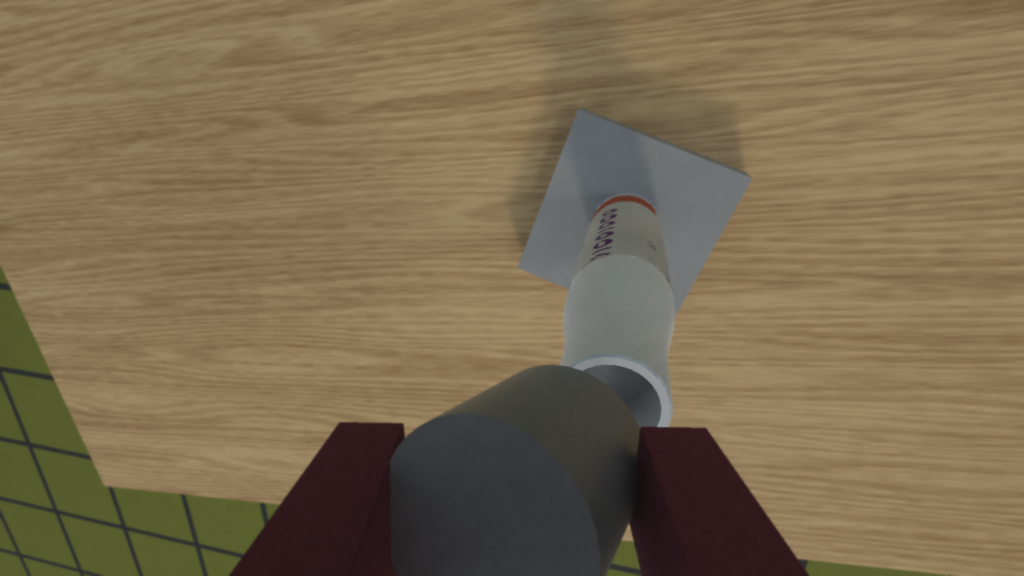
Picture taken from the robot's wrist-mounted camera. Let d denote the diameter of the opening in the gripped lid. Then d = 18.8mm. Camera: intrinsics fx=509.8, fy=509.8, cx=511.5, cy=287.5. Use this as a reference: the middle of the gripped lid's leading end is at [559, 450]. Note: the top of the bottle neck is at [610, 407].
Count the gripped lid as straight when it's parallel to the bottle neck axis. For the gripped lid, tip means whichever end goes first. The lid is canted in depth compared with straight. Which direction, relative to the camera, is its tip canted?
Away from the camera
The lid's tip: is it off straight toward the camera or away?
Away, by 15°.
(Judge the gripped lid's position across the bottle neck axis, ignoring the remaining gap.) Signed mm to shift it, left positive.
-6.0 mm
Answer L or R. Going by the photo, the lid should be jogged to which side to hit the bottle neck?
R
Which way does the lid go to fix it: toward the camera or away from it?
Away from the camera, 1.3 mm.
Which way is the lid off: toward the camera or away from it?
Toward the camera, 1.3 mm.
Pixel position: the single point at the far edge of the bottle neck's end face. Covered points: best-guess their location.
[602, 455]
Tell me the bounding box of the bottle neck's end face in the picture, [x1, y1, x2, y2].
[551, 355, 672, 456]
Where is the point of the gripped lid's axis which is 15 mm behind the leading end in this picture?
[508, 503]
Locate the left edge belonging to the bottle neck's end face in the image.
[551, 396]
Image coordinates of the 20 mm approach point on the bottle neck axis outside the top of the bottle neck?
[602, 508]
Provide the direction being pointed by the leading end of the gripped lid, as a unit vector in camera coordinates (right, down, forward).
[0.42, -0.07, 0.91]
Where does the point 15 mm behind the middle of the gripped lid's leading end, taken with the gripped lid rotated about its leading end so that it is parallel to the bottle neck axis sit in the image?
[538, 547]
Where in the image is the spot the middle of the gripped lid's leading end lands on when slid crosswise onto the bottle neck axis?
[605, 468]
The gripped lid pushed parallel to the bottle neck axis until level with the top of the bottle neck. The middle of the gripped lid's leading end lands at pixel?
[571, 392]
